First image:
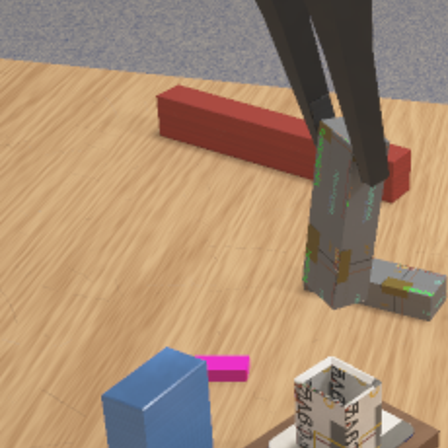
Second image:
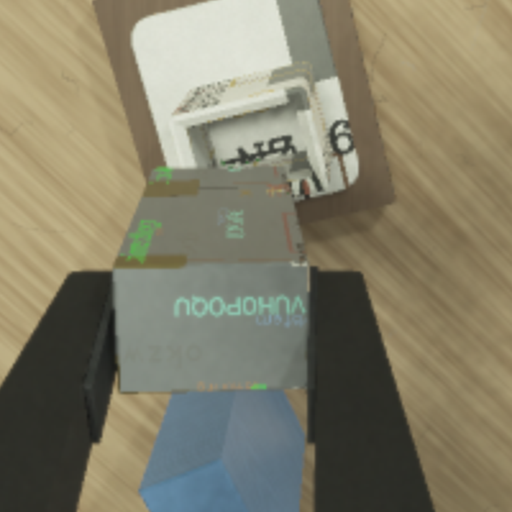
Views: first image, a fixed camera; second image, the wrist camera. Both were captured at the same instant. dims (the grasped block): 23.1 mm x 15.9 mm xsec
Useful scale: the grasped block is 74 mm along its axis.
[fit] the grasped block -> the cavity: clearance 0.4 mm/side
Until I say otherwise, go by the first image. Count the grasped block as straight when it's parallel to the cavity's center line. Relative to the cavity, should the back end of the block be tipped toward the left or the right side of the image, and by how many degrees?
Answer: Toward the left side, 6 degrees
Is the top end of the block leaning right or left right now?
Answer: Right
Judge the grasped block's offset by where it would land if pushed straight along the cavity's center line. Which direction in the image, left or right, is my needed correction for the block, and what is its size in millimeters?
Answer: Right, 1 mm
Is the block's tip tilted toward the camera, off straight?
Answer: No.
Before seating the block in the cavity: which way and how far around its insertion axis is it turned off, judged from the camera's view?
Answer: clockwise 14°
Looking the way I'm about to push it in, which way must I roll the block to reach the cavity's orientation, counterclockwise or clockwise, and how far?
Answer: Counterclockwise, 14°.
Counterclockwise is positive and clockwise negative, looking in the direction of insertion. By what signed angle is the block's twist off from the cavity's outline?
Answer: -14°
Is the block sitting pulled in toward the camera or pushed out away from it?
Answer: Pushed out away from the camera, 1 mm.
